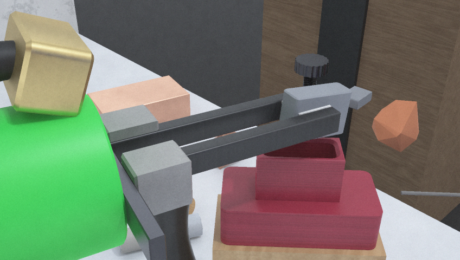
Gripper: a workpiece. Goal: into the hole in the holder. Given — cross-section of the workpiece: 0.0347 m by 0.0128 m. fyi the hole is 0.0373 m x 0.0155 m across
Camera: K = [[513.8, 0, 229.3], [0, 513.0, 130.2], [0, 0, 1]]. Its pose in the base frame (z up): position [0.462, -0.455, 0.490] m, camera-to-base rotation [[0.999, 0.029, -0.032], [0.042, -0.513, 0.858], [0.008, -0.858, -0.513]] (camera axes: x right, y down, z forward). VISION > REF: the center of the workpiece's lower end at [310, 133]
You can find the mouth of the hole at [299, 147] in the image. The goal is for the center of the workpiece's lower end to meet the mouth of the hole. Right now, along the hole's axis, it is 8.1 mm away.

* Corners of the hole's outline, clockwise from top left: [263, 138], [333, 140], [338, 156], [263, 154]
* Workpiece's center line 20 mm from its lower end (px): [317, 97]
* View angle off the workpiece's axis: 64 degrees
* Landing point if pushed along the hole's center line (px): [309, 146]
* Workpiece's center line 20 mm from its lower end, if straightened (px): [314, 98]

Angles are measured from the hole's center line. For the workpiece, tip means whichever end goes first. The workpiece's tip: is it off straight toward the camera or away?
Toward, by 4°.

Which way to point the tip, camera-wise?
Away from the camera.

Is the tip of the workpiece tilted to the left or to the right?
The tip is tilted to the left.

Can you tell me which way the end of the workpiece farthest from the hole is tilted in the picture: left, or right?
Right

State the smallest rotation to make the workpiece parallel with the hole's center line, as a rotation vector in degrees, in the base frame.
[4, -5, 0]

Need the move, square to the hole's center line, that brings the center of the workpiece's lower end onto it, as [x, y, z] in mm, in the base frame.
[-5.0, -1.1, 0.0]

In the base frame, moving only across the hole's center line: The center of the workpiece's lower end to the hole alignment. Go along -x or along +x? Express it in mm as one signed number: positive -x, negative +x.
5.0

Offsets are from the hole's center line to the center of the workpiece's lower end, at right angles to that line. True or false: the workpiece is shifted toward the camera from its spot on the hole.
False

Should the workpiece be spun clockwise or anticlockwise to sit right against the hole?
clockwise

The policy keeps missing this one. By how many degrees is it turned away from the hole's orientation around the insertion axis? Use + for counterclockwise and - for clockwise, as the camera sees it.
31°
